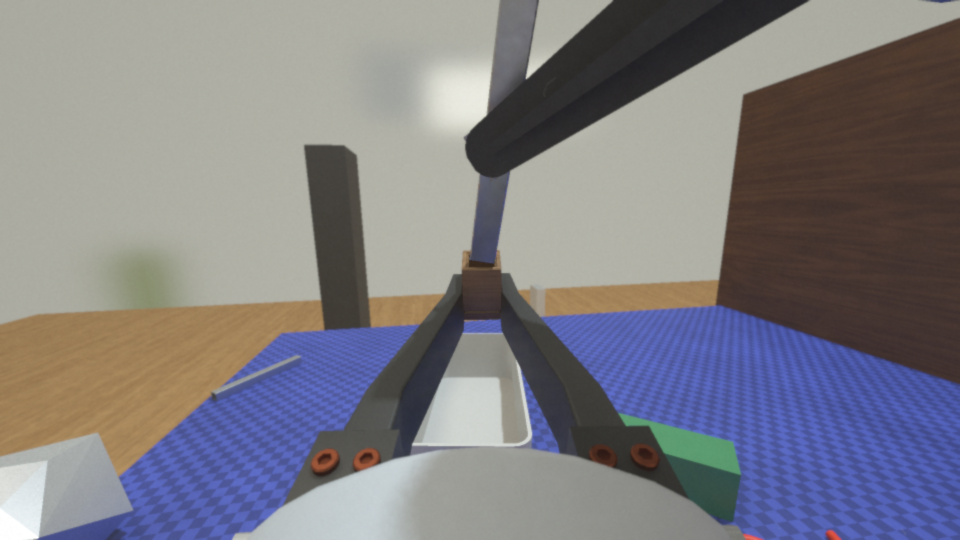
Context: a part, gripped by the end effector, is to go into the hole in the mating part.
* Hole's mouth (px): [481, 259]
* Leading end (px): [483, 254]
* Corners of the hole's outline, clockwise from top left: [468, 253], [493, 252], [494, 265], [468, 266]
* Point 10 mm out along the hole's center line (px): [481, 237]
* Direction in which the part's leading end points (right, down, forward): [-0.12, 0.80, 0.59]
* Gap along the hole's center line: 3.8 mm
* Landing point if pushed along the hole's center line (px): [483, 262]
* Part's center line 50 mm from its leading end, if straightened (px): [481, 119]
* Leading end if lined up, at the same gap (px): [481, 251]
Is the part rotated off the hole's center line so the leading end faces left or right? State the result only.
Left
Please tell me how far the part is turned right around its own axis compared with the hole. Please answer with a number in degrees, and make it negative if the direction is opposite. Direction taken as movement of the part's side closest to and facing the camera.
-6
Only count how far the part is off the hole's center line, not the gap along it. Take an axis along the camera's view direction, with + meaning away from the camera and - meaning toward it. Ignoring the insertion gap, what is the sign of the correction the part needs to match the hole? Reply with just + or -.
+
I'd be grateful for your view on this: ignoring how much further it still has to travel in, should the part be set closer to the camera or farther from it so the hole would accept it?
farther
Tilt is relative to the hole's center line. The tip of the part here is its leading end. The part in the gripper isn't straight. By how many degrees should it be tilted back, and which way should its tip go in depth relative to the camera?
3°, tip toward the camera
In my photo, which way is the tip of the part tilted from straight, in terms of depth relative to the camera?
Away from the camera
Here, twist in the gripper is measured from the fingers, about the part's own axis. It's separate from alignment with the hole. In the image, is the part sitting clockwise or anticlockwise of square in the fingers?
anticlockwise
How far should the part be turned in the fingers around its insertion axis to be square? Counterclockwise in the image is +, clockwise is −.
-18°
